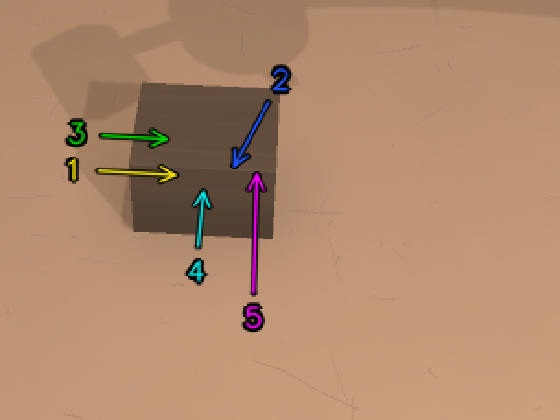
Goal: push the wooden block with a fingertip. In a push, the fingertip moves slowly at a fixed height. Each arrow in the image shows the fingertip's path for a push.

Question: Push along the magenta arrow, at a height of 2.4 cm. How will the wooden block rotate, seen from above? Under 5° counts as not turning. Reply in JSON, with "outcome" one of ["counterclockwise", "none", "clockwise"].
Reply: {"outcome": "counterclockwise"}
